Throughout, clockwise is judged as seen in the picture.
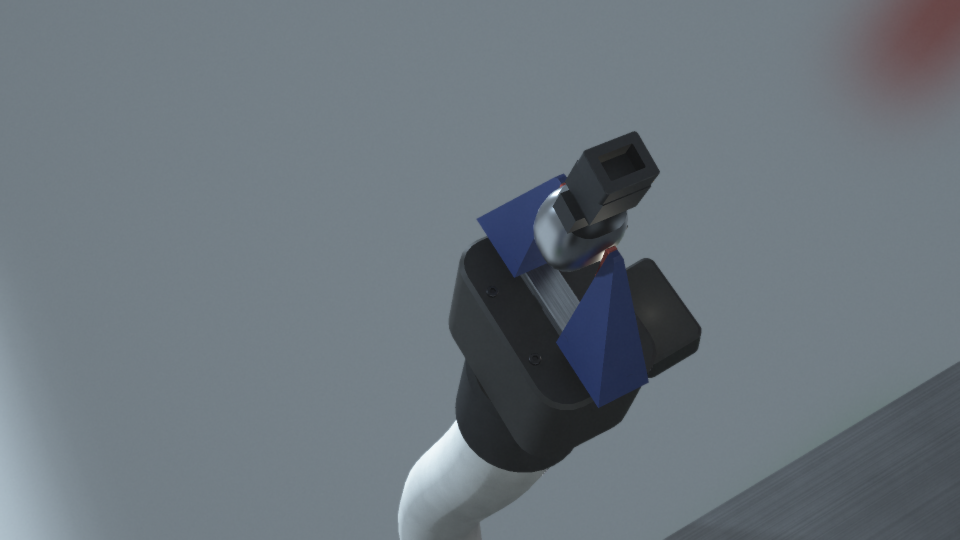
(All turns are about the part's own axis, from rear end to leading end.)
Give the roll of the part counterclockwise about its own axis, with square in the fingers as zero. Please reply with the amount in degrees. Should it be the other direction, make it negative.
-1.5
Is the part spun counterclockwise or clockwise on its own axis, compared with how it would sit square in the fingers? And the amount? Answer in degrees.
1.5° clockwise
